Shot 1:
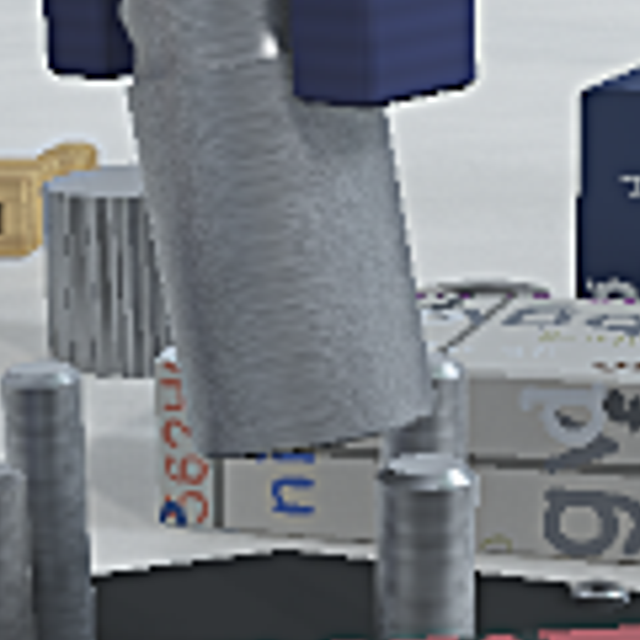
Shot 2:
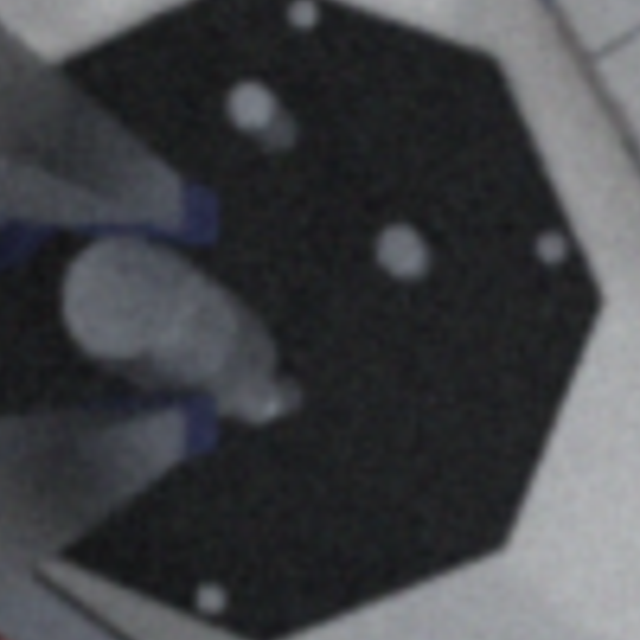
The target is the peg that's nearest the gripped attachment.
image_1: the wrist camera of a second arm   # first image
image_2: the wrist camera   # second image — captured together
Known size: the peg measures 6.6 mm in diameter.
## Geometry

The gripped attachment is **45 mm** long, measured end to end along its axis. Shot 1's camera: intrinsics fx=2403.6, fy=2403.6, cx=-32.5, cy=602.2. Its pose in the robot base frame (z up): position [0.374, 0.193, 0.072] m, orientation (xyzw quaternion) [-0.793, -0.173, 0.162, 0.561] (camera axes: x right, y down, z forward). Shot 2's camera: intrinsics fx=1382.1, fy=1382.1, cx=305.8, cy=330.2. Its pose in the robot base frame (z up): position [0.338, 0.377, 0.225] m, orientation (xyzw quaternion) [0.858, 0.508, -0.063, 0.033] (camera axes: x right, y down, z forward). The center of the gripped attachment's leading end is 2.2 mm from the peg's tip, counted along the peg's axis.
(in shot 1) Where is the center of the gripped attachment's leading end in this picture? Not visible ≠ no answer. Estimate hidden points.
x=313, y=430
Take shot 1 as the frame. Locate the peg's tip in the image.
x=425, y=464
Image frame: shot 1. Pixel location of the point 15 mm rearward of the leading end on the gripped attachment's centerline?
x=274, y=206
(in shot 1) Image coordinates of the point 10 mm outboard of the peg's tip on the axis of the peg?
x=424, y=315
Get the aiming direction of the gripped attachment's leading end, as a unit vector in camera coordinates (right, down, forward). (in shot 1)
[0.20, 0.96, 0.20]
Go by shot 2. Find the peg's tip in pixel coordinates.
x=253, y=400
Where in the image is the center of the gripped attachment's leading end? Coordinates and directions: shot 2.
x=219, y=360
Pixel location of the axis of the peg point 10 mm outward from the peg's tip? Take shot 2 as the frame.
x=240, y=403
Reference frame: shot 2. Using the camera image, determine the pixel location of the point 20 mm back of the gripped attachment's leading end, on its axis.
x=181, y=335
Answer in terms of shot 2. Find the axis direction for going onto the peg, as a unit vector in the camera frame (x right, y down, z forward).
[0.14, 0.01, 0.99]
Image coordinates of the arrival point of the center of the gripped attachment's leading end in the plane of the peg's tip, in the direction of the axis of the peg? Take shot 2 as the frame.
x=222, y=360
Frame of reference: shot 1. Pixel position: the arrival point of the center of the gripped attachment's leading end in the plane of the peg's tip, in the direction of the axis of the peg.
x=314, y=461
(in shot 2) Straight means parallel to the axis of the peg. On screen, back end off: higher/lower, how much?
Higher, 10.1°
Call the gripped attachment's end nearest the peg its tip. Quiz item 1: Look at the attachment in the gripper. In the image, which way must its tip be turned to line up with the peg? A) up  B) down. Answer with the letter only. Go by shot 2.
A
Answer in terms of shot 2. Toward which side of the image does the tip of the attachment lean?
Right
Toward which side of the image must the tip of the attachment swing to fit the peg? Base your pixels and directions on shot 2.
Left
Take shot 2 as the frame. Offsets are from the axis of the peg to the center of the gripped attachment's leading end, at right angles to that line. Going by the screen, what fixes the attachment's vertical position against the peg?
Bring it lower
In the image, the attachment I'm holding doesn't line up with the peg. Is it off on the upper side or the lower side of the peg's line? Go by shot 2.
upper
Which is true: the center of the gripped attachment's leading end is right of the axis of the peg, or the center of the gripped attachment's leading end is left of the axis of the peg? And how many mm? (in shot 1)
7 mm left
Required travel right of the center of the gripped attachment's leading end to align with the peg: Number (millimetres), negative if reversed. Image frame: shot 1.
7
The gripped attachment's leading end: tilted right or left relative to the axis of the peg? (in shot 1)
Right
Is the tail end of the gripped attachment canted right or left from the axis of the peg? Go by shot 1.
Left
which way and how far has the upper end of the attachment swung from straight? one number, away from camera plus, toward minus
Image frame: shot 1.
+5.5°
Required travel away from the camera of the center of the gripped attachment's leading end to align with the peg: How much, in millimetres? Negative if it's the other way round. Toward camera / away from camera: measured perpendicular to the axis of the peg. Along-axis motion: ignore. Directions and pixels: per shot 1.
-1
